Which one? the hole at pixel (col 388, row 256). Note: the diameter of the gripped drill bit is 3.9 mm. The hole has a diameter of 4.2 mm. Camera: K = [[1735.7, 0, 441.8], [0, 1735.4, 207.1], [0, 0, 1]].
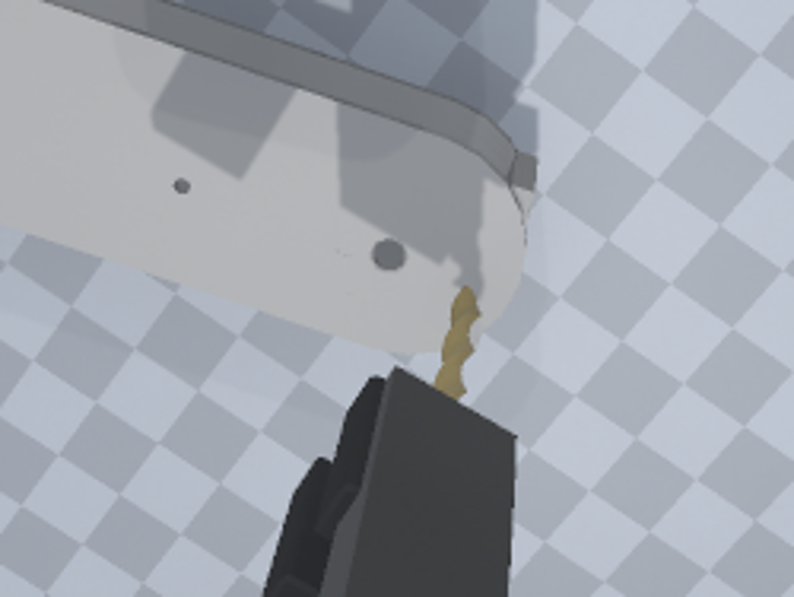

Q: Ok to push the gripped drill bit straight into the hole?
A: No. Tilt the gripped drill bit's tail end 3 deg toward the viewer, pivoting on its leading end. Move the gripped drill bit 11.0 mm to the left and 2.9 mm toward the viewer. Then guide it straight in.
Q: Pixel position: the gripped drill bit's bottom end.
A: (469, 299)
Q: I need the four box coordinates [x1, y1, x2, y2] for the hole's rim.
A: [372, 240, 405, 271]
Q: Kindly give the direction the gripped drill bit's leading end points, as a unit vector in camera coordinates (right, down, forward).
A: [0.11, -0.39, 0.92]
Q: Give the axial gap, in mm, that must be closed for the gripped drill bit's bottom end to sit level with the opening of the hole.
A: 1.1 mm
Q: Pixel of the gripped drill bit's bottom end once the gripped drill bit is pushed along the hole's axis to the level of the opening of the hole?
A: (469, 296)
